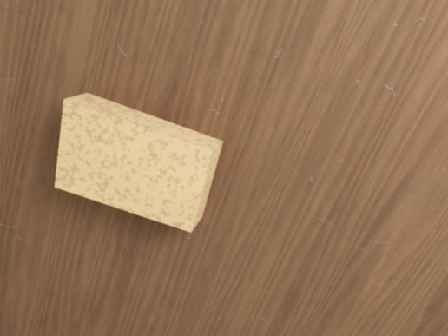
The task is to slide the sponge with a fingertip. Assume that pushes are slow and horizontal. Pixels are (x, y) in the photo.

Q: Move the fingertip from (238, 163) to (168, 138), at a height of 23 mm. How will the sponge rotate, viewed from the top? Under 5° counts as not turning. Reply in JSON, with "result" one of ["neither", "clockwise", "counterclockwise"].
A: {"result": "counterclockwise"}
